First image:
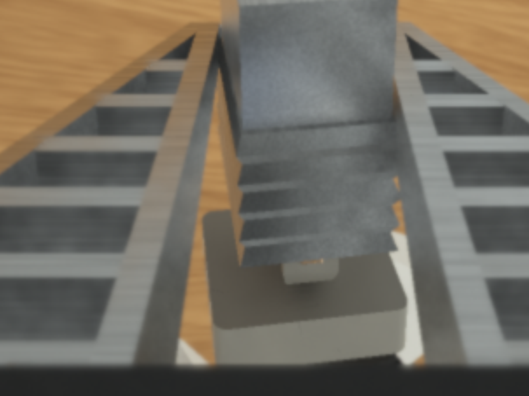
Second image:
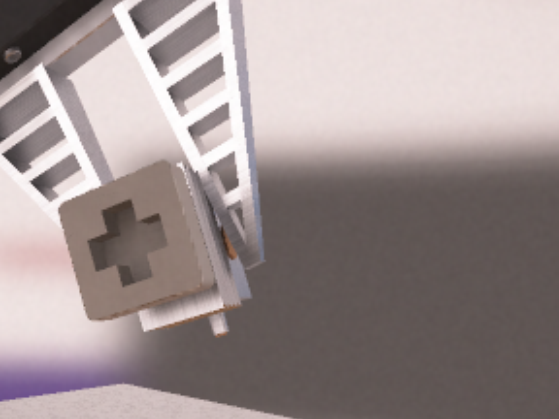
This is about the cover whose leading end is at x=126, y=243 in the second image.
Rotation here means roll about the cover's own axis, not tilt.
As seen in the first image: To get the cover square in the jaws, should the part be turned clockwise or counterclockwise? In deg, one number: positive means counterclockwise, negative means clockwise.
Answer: -9.3

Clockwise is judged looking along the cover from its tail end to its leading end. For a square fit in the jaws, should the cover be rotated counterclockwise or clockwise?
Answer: Clockwise

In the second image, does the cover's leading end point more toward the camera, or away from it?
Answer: Toward

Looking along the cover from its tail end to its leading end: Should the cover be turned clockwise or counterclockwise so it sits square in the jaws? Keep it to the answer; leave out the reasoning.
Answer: Clockwise

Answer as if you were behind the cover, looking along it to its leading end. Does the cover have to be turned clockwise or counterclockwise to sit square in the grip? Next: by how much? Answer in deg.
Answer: Clockwise, 9.3°
